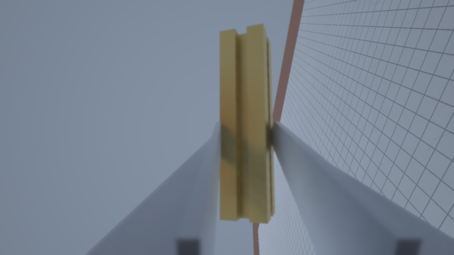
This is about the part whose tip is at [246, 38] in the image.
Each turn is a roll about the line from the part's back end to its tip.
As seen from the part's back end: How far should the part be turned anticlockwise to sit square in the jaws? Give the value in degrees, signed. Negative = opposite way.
-19
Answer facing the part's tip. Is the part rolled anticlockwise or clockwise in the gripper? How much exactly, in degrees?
19° clockwise
